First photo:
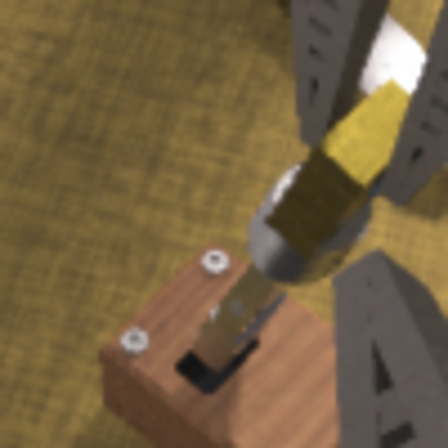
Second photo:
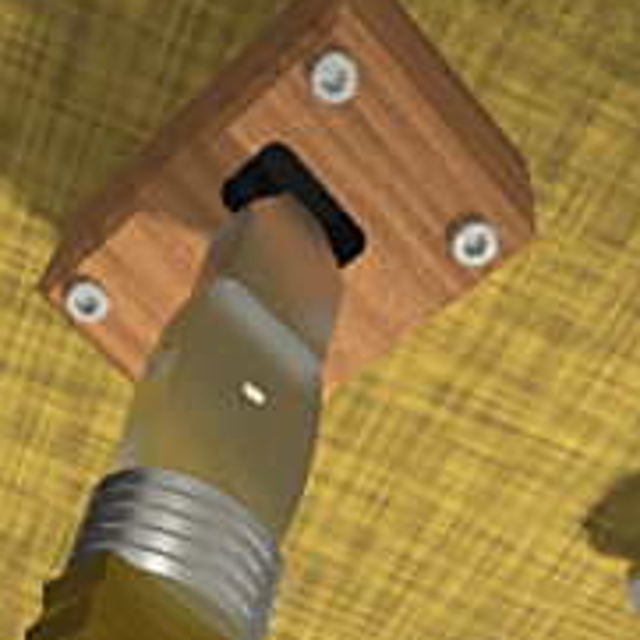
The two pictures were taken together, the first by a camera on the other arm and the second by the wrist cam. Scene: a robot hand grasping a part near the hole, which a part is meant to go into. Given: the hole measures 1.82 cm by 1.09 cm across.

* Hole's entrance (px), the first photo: (217, 354)
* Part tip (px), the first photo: (214, 352)
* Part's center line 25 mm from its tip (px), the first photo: (250, 304)
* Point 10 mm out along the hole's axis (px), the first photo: (219, 331)
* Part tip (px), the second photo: (294, 215)
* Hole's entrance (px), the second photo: (293, 218)
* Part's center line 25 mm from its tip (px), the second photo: (251, 347)
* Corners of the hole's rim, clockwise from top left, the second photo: (212, 192), (277, 133), (375, 243), (308, 296)
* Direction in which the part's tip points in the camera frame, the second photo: [0.25, -0.78, 0.58]
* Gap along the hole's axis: 0.8 mm
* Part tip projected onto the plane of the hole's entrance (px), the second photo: (295, 213)
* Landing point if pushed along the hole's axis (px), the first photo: (214, 354)
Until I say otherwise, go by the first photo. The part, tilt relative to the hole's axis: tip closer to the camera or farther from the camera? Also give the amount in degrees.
3.8° farther
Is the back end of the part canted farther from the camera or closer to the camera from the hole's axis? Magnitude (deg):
3.8° closer
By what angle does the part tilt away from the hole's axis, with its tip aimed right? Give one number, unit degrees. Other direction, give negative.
-14.2
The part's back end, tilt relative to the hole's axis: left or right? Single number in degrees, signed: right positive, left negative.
14.2
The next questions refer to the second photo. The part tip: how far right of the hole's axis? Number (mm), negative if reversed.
0.1
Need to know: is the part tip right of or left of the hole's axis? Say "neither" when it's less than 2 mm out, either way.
neither
